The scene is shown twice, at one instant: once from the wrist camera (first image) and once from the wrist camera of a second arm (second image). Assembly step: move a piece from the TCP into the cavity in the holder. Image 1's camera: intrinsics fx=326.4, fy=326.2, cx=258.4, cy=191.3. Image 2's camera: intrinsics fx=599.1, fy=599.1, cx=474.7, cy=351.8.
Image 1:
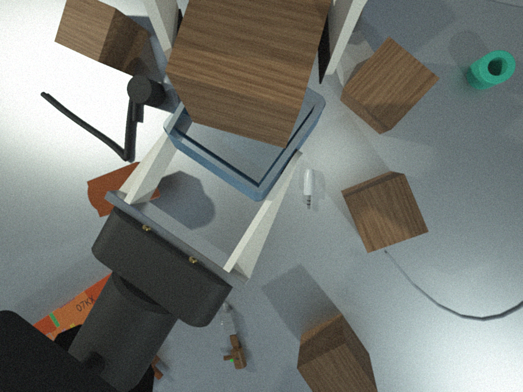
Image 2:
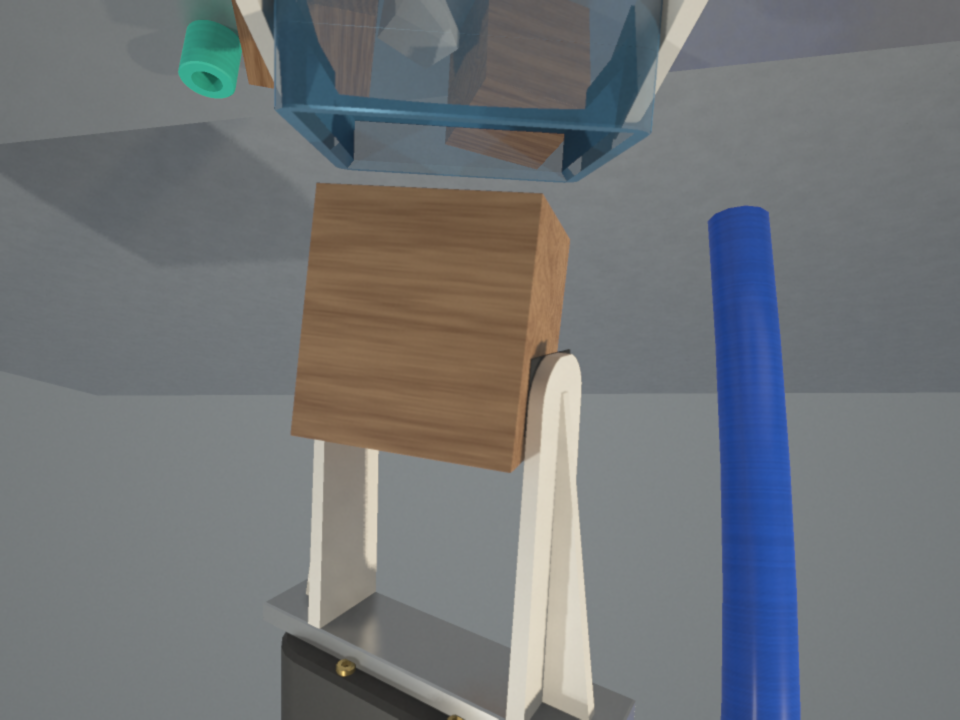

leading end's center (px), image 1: [252, 91]
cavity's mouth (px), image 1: [245, 113]
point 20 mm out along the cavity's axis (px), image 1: [244, 93]
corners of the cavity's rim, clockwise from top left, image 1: [233, 50], [316, 101], [258, 182], [172, 124]
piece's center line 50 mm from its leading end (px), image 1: [252, 33]
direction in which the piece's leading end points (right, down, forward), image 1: [-0.02, 0.11, 0.99]
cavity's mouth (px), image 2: [461, 154]
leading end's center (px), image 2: [458, 214]
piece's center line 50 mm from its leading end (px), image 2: [435, 422]
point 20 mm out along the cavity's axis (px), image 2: [457, 244]
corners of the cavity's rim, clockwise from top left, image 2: [306, 114], [620, 135], [560, 179], [353, 167]
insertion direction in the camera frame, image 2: [0.05, -0.99, -0.14]
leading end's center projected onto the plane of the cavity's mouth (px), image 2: [460, 159]
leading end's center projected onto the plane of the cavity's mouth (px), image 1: [252, 103]
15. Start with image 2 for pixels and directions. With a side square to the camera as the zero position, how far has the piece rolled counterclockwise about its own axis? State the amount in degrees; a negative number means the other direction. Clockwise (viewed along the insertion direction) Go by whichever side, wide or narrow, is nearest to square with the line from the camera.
18.1
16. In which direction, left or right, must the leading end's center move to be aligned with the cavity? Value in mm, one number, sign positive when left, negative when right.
0
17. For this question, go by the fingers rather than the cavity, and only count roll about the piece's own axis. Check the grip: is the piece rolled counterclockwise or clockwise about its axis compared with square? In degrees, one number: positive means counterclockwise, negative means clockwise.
-15.5
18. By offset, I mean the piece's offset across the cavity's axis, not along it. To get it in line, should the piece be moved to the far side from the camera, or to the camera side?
To the camera side, 7 mm.
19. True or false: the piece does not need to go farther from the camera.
True
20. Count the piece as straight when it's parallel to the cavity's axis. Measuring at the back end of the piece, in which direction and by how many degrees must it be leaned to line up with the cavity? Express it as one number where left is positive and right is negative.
-3.7°
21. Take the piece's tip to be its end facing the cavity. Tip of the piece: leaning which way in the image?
Right
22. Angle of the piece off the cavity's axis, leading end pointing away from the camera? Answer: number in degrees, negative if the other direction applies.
6.1
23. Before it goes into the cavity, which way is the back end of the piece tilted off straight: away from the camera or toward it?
The back end is tilted 6.1° toward the camera.
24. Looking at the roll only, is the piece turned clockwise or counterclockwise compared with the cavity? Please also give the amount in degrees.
counterclockwise, 18.6°
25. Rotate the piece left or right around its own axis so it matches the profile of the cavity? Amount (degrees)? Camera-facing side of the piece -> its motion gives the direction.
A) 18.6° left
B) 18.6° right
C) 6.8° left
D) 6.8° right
B
